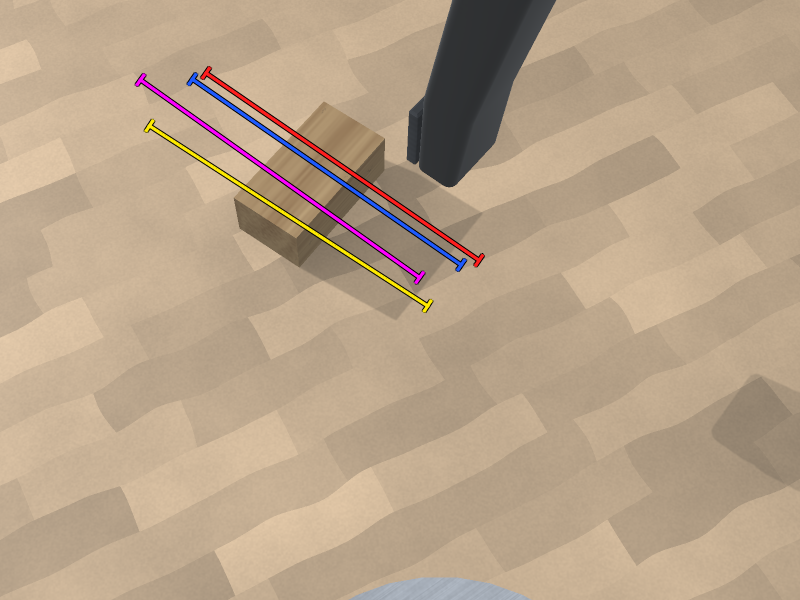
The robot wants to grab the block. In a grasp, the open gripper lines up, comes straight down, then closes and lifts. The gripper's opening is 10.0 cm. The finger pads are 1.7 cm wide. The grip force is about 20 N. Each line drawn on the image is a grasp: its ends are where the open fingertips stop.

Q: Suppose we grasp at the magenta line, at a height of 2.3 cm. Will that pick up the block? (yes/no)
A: no

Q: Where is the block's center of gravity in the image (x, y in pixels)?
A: (311, 183)
